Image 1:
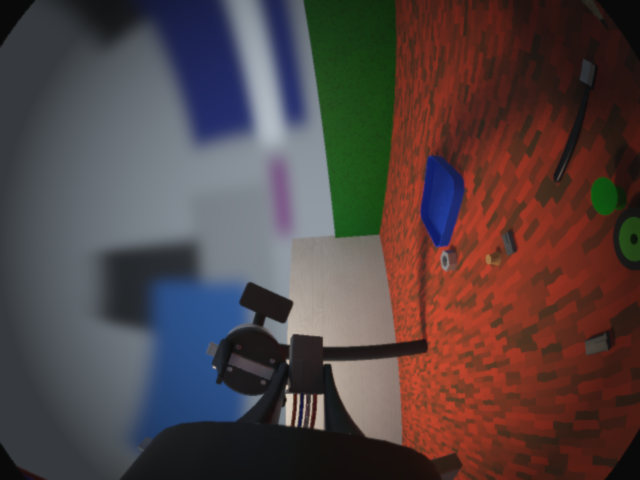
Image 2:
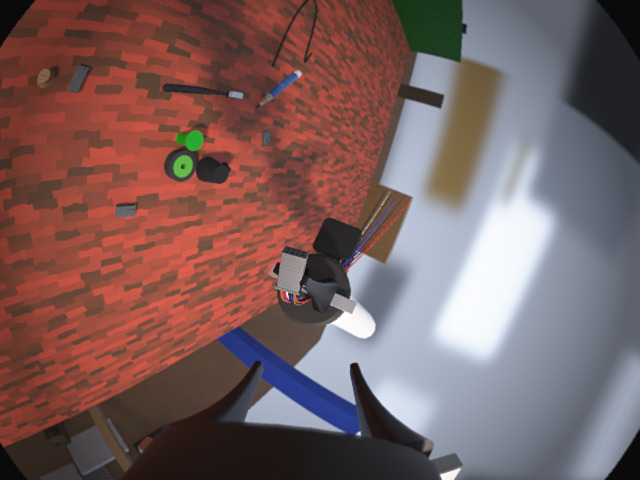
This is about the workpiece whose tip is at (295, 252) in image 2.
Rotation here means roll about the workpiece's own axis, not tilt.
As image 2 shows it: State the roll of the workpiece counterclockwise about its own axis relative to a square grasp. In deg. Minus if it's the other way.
16

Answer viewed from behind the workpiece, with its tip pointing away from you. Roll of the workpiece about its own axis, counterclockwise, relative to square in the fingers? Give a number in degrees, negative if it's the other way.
-16

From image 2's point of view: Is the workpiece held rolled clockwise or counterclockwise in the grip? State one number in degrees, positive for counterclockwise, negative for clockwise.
16

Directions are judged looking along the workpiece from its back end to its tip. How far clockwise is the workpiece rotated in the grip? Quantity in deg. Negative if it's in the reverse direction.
16
